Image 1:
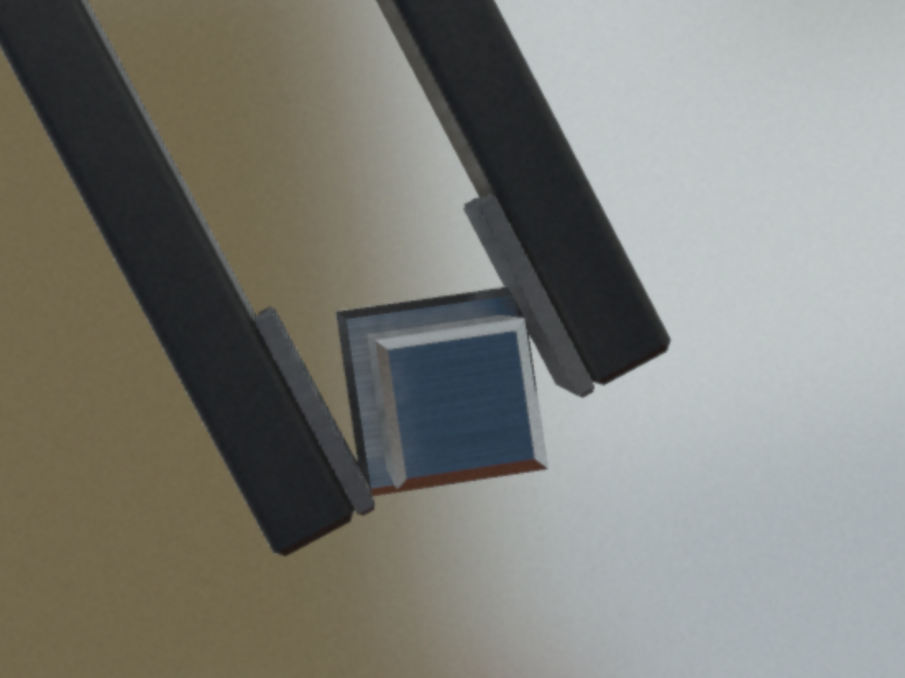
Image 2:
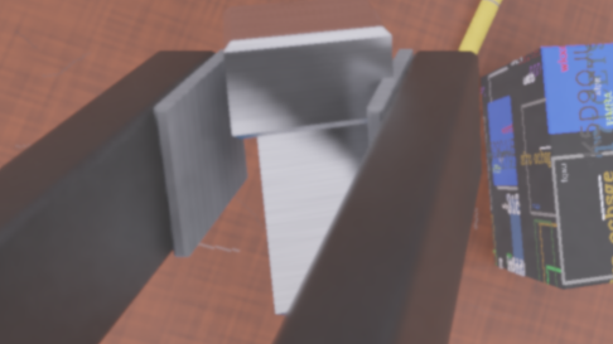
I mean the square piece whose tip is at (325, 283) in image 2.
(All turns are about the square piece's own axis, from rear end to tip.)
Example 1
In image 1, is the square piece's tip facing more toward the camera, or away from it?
Toward
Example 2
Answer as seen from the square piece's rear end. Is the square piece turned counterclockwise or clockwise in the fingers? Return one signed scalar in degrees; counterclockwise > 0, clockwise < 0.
20
